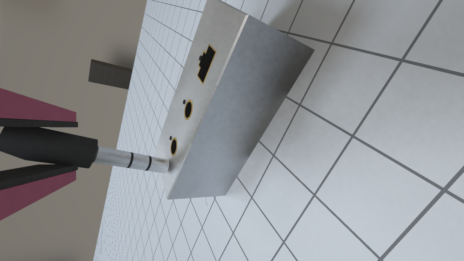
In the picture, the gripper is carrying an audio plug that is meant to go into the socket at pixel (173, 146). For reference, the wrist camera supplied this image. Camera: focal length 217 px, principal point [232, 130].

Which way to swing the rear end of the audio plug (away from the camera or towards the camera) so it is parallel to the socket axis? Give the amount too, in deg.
8° away
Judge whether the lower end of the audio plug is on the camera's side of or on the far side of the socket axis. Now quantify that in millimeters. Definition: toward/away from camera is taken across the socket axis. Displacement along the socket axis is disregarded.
4.5 mm to the far side
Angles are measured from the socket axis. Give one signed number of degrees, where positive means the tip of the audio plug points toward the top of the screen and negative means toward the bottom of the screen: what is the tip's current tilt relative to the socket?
-8
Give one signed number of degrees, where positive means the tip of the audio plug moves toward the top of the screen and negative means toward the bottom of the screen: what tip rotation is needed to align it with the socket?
8
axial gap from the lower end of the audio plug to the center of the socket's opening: 0.6 mm
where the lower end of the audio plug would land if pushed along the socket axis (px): [168, 166]
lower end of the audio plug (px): [167, 166]
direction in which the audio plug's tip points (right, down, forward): [0.72, 0.26, 0.64]
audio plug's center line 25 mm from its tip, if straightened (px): [104, 165]
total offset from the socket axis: 10.0 mm
